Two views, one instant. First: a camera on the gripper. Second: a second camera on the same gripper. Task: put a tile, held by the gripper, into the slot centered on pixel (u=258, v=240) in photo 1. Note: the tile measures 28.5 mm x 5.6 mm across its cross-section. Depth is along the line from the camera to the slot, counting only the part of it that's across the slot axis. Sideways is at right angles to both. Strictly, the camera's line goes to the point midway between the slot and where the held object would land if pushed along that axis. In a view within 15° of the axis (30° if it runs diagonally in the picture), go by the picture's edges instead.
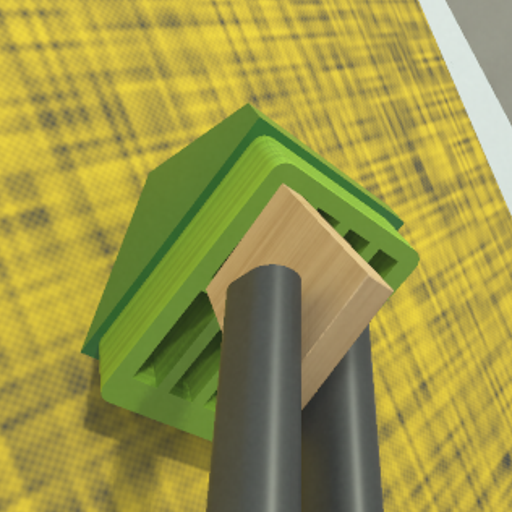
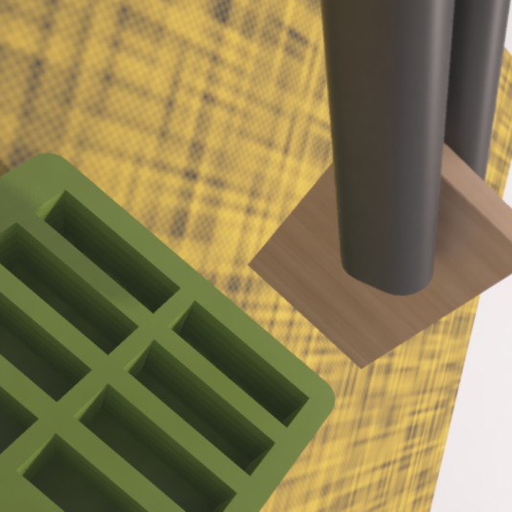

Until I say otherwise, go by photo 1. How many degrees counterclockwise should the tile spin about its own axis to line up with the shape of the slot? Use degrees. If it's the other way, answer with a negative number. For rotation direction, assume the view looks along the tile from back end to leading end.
0

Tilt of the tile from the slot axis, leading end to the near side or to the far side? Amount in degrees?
5 degrees to the far side

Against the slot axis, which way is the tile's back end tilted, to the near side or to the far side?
Near side

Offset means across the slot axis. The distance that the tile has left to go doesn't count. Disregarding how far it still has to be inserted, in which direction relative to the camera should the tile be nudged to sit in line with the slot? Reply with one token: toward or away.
away

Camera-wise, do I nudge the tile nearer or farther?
farther
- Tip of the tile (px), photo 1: (253, 242)
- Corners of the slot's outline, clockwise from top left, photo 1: (284, 184), (308, 200), (233, 292), (209, 279)
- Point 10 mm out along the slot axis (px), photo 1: (268, 259)
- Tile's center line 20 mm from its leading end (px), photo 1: (278, 282)
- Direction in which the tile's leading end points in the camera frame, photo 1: [-0.29, -0.35, 0.89]
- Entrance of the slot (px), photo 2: (240, 362)
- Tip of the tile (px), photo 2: (312, 308)
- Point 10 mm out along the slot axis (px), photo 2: (253, 345)
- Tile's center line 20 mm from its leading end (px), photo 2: (364, 262)
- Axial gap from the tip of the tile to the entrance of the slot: 17 mm
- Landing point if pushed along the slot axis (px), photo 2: (284, 340)
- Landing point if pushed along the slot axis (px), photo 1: (236, 208)
